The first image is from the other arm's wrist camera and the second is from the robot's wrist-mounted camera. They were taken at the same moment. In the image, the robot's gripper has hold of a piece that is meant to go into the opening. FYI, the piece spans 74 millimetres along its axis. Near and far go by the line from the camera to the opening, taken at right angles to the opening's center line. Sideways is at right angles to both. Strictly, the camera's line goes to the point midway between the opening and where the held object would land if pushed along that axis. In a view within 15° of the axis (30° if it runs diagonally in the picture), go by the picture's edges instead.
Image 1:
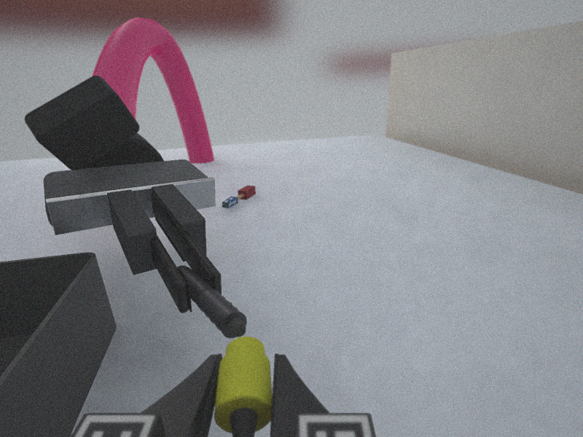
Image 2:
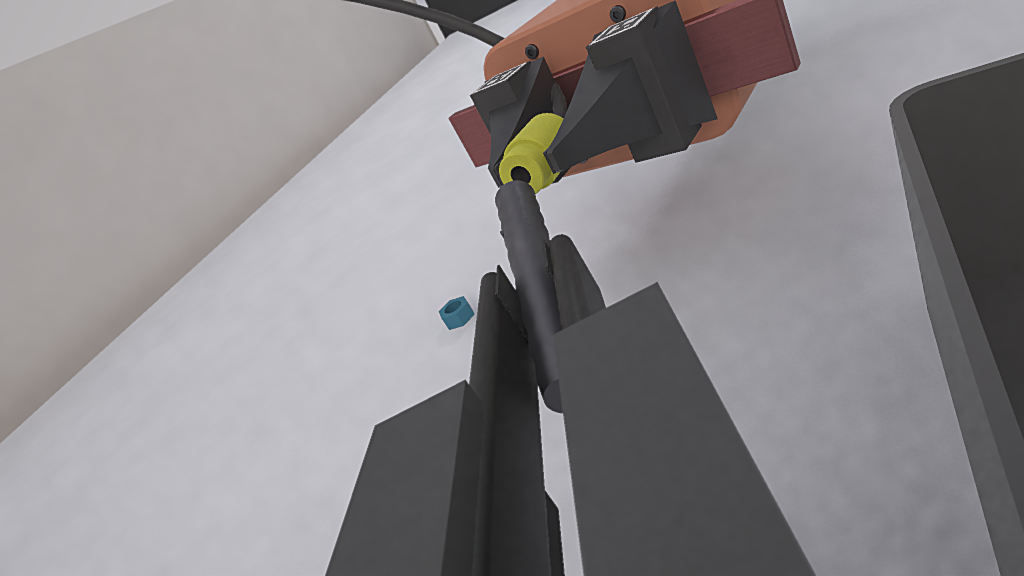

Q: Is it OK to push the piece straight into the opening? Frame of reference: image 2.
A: No. Swing the piece's tail end 24 degrees left and 21 degrees away from the camera, pivoting on its leading end. Shift the piece 0.6 mm left and 1.8 mm away from the camera. Then push it straight in.
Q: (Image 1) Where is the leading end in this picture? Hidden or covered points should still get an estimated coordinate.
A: [240, 331]
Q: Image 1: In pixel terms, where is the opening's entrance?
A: [245, 350]
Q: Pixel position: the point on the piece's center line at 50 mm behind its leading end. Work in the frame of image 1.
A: [195, 287]
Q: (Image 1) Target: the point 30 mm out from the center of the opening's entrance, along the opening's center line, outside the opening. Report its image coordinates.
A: [246, 295]
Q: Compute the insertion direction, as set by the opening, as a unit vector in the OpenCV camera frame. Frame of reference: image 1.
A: [0.11, 0.42, -0.90]
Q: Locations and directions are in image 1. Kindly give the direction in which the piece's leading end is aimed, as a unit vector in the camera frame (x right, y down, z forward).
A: [0.57, 0.15, -0.81]
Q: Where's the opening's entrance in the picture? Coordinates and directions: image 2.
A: [520, 175]
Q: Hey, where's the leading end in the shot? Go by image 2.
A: [512, 189]
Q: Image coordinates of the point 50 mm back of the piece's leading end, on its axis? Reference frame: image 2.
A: [546, 307]
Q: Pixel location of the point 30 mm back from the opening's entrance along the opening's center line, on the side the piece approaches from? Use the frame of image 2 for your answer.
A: [472, 234]
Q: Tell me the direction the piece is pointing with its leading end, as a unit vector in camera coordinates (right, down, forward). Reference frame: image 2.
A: [-0.13, -0.60, 0.79]
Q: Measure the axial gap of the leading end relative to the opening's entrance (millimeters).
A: 9.0 mm
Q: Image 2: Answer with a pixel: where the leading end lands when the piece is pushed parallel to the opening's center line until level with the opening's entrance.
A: [525, 173]
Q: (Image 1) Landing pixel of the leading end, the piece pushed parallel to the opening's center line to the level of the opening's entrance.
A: [239, 349]
